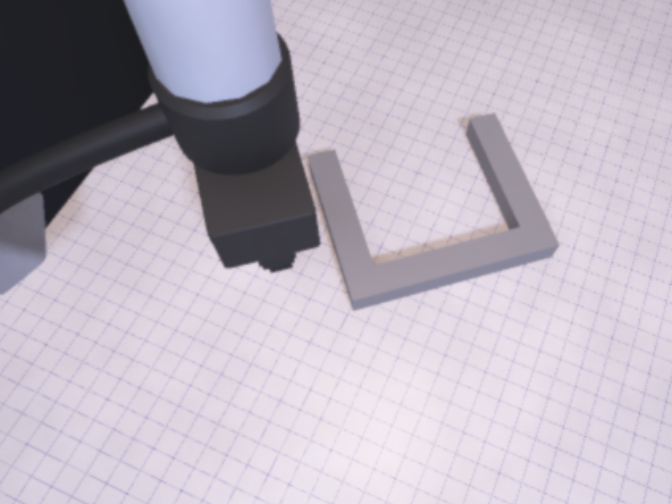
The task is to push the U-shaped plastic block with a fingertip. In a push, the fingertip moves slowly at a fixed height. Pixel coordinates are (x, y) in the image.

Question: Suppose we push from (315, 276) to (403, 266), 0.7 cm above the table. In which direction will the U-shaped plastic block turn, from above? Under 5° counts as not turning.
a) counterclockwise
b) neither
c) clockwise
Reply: a
